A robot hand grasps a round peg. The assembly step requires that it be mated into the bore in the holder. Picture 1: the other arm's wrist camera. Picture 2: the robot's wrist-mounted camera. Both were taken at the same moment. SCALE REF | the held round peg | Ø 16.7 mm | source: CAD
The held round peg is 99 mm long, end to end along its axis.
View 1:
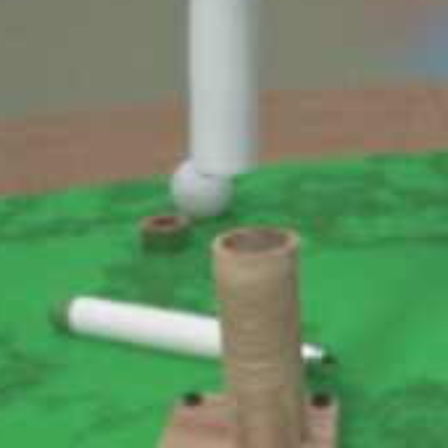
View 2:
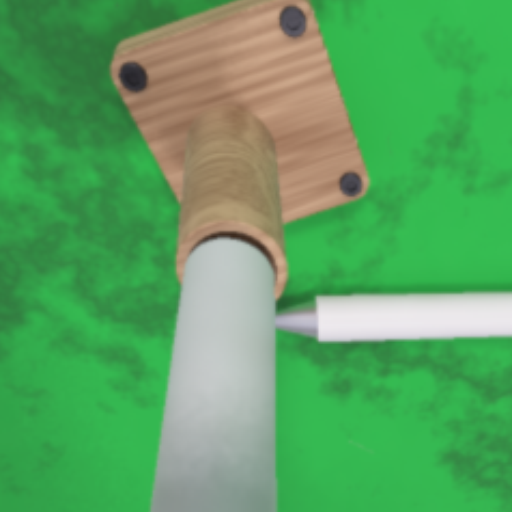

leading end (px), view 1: [224, 170]
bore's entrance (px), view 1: [255, 240]
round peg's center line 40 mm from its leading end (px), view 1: [224, 14]
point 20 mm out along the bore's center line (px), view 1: [252, 171]
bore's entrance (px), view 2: [232, 271]
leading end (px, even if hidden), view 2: [230, 275]
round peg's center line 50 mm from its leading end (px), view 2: [218, 457]
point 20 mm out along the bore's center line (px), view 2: [233, 323]
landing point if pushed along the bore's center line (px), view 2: [230, 216]
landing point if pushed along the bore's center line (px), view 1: [229, 256]
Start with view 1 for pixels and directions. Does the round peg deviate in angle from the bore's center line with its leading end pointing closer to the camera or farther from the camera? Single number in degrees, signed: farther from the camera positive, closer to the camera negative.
1
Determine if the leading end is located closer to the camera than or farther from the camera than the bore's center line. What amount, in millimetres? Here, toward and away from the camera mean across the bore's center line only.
closer, 11.1 mm
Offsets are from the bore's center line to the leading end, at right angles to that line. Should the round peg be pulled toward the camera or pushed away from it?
pushed
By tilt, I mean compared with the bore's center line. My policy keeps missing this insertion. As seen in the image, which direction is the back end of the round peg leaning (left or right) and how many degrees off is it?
Right, 2 degrees
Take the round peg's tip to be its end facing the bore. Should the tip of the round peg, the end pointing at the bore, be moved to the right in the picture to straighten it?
Yes
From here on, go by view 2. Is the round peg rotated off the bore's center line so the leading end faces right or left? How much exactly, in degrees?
right, 2°
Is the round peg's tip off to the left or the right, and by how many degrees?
The right, 2°
